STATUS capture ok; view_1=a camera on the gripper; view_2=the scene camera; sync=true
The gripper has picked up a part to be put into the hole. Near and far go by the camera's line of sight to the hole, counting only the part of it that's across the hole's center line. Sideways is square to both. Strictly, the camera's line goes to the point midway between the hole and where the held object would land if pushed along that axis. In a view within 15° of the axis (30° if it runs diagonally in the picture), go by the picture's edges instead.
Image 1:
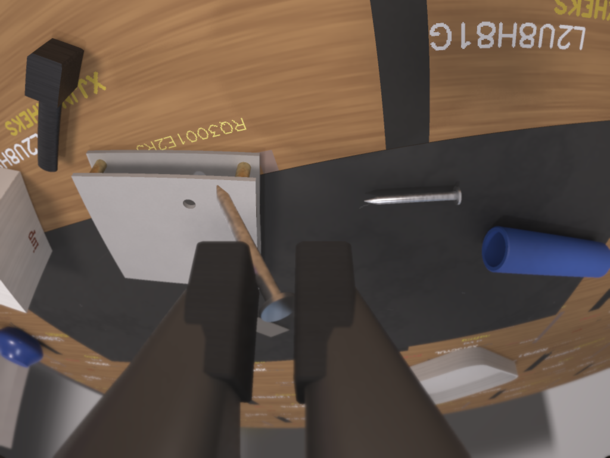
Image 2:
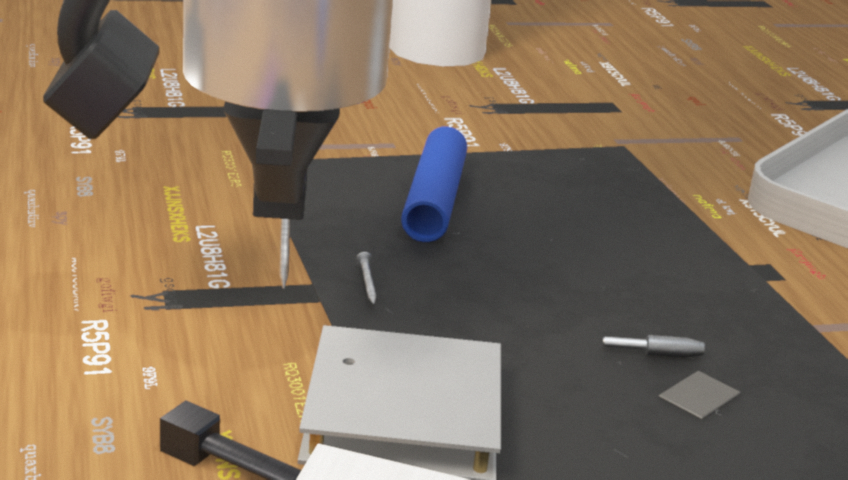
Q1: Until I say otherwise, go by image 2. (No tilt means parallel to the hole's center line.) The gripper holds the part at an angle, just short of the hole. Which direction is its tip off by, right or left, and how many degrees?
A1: Right, 1.8 degrees
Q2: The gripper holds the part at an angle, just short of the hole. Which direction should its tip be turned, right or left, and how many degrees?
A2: Left, 1.8 degrees
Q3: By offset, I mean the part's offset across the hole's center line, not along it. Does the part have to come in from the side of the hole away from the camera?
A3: Yes
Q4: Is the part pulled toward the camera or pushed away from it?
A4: pushed
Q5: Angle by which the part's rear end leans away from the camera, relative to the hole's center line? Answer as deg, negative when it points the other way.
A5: 27.2
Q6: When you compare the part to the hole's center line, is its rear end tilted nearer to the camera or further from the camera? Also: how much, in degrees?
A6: 27.2 degrees further
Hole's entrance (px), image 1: [189, 204]
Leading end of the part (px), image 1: [217, 185]
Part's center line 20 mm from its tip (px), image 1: [244, 240]
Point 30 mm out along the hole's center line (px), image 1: [168, 277]
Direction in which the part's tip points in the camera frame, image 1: [-0.46, -0.66, 0.59]
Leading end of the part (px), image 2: [283, 288]
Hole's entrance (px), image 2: [348, 361]
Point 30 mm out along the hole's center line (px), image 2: [354, 290]
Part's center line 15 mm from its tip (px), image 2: [284, 248]
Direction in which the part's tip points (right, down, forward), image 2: [-0.03, 1.00, 0.00]
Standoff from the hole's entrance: 19 mm
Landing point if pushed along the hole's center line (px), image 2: [281, 331]
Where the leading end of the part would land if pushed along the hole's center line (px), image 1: [229, 142]
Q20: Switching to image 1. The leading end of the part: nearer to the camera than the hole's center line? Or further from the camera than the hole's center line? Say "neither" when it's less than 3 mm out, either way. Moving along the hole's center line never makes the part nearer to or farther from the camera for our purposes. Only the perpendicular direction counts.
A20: Nearer
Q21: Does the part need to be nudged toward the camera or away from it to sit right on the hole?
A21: Away from it
